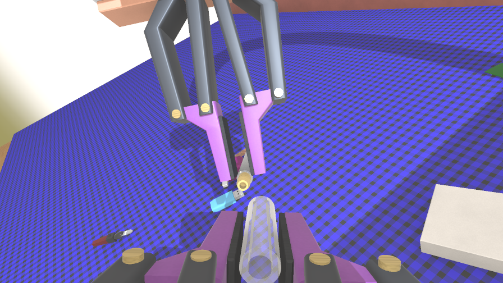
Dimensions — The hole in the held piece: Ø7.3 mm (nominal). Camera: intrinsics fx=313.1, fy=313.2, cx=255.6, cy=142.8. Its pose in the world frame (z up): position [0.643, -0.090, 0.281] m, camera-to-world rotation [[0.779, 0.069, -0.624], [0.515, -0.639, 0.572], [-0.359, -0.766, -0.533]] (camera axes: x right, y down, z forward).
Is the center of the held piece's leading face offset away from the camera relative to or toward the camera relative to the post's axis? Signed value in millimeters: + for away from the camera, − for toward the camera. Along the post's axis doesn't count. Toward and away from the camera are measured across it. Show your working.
Leading end at (261, 208), post at (242, 185)
Gap along the axis ≈ 14.7 mm
Pushed straight on, it lands at (261, 198)
Its miss has a component of 10.9 px away from the camera
Scale that way ≈ 1.96 px/mm
Offset = 10.9 / 1.96 = 5.6 mm
Answer: +5.6
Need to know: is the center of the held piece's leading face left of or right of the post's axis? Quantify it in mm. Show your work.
Leading end at (261, 208), post at (242, 185)
Gap along the axis ≈ 14.7 mm
Pushed straight on, it lands at (261, 198)
Its miss has a component of 20.2 px right
Scale that way ≈ 2.02 px/mm
Offset = 20.2 / 2.02 = 10.0 mm
Answer: Right, 10.0 mm
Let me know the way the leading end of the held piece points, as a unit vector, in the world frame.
[-0.61, 0.66, -0.44]
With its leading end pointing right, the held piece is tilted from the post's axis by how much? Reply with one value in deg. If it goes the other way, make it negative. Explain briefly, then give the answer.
Leading end at (261, 208)
50 mm back along its center line: (260, 265)
If it were straight, that would be at (260, 265)
The difference has a component of 0.0 px right
At about 3.42 px/mm, that's 0.0 / 3.42 = 0.0 mm
Its rear end leans asin(0.0 / 50) = 0° that way
Answer: 0
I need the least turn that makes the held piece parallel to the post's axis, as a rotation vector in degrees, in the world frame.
[0, 0, 0]
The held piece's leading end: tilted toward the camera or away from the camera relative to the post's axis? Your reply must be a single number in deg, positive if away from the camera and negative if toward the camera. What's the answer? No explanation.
0
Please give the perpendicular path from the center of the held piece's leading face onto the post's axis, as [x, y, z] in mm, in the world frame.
[-7.3, -0.8, 8.8]
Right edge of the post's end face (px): (248, 186)
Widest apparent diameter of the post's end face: 11 px
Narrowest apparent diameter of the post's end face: 10 px
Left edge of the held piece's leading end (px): (247, 207)
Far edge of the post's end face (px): (242, 190)
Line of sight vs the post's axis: 15°
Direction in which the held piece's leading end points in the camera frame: [0.02, -0.12, 0.99]
